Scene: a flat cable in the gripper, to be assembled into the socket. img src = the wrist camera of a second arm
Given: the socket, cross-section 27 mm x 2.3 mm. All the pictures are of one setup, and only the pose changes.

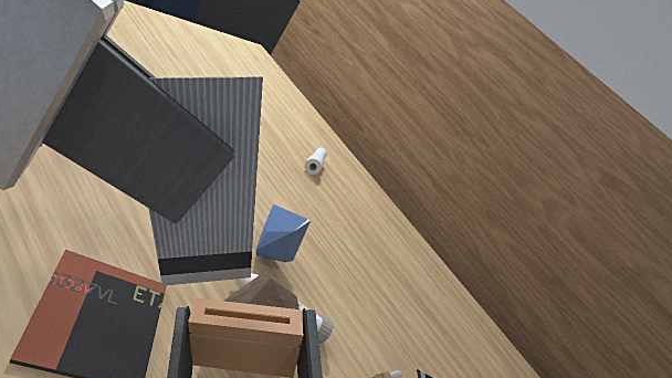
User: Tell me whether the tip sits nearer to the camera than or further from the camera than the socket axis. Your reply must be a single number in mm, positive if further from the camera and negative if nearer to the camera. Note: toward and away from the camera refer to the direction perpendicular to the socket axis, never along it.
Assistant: 1.5
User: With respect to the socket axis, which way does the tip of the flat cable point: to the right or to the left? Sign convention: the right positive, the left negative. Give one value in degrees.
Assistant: 0
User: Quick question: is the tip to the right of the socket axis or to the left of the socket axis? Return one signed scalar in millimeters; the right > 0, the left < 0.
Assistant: -12.2
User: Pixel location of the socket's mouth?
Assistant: [246, 315]
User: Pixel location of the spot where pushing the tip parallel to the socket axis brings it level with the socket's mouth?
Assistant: [208, 312]
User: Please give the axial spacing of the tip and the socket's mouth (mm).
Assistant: 13.4 mm

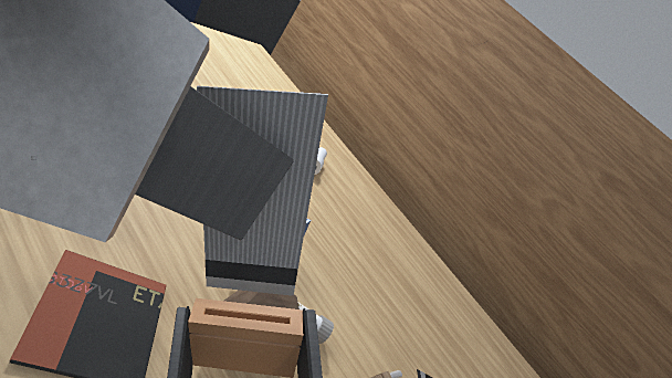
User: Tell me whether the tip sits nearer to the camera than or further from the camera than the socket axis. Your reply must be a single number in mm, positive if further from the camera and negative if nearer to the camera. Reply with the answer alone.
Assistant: -0.2
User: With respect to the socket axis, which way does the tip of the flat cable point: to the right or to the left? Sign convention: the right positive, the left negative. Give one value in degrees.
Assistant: 0
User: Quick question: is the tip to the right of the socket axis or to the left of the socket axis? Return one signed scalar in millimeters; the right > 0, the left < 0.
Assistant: 0.3
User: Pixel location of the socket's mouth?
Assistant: [246, 315]
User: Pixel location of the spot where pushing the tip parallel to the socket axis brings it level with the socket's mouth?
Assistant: [247, 316]
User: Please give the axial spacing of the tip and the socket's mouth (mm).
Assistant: 11.4 mm

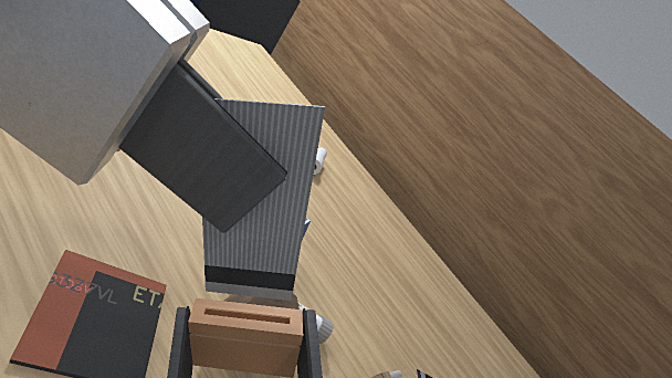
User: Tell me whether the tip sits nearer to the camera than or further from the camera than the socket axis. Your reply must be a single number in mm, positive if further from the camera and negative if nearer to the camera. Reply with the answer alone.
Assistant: 0.0
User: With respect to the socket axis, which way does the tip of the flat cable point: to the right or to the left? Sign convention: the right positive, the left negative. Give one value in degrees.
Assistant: 0
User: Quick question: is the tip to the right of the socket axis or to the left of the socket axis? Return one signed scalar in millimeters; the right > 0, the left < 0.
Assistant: 0.0
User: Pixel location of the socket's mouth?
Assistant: [246, 315]
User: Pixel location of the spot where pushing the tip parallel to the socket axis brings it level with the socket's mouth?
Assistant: [246, 315]
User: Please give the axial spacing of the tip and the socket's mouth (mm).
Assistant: 9.2 mm
